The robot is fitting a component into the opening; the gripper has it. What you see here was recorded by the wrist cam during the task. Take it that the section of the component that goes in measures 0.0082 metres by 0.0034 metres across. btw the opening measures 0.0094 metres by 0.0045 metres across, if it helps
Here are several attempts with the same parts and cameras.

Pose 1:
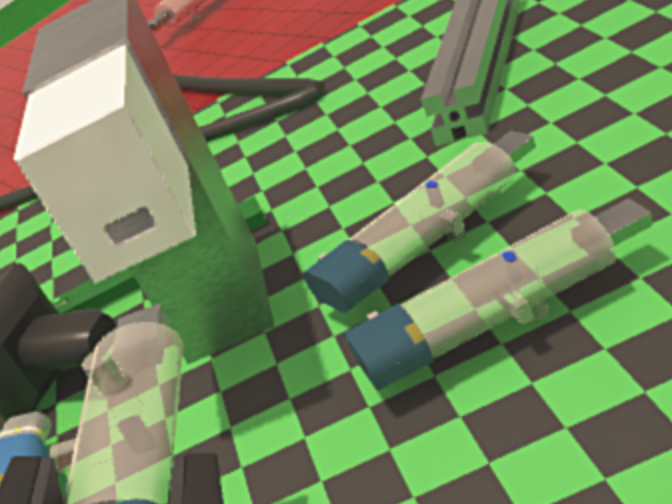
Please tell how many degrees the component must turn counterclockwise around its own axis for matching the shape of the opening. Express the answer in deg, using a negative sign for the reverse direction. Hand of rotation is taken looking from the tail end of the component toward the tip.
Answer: 2
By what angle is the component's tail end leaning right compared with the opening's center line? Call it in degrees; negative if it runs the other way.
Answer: -5
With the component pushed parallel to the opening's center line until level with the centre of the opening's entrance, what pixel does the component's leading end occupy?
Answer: x=141, y=247

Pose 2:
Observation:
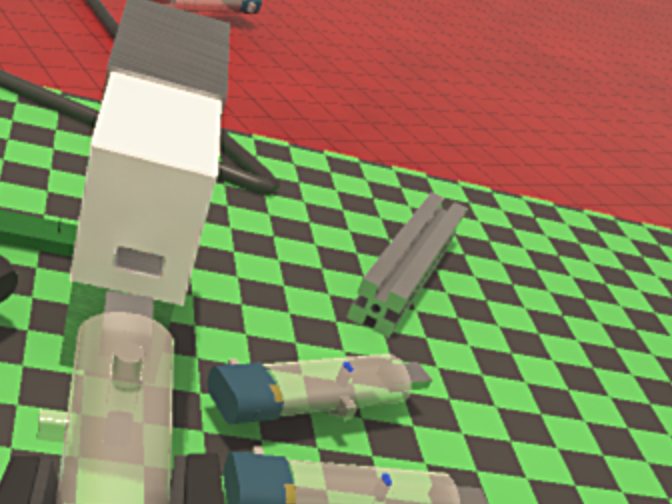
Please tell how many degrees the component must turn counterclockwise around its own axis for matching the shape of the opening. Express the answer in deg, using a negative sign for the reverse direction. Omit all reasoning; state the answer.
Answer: -3
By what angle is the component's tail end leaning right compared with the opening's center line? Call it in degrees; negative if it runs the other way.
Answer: 3
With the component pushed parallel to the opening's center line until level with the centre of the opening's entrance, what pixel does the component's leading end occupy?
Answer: x=139, y=239

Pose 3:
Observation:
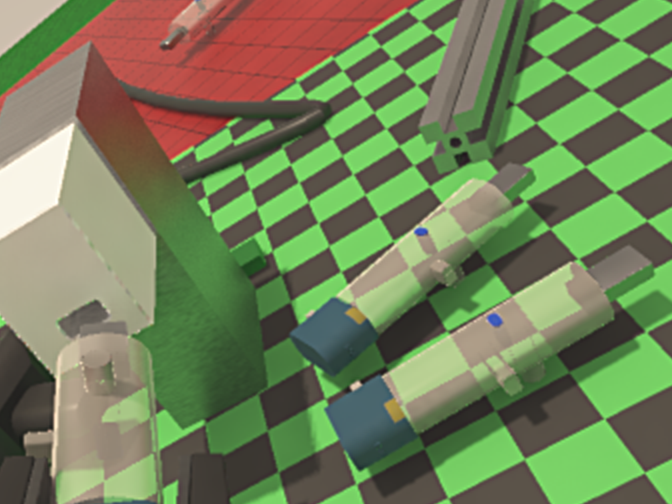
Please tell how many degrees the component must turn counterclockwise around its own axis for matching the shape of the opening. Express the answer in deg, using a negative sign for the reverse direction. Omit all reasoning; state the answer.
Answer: 29
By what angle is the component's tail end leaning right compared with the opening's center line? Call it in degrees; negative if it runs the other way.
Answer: 3
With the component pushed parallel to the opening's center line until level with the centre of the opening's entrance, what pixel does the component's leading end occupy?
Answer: x=106, y=308

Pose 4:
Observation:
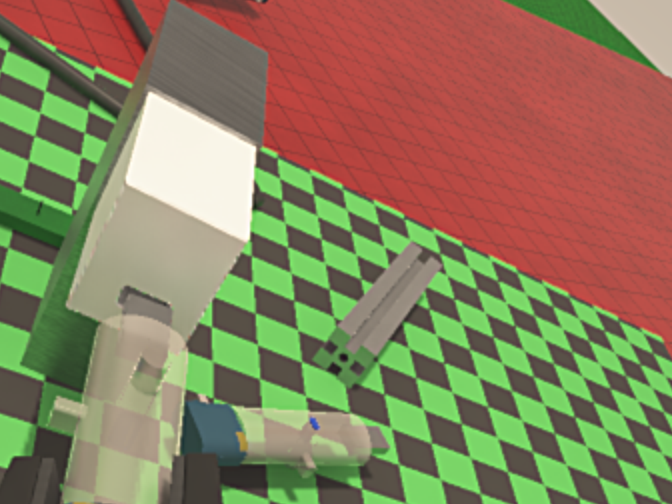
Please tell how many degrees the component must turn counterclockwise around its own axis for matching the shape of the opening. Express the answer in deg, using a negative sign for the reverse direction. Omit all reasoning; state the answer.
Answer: -4
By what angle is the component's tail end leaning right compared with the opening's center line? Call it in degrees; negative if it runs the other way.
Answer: 1
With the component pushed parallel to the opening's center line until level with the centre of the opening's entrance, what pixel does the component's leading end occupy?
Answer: x=152, y=286
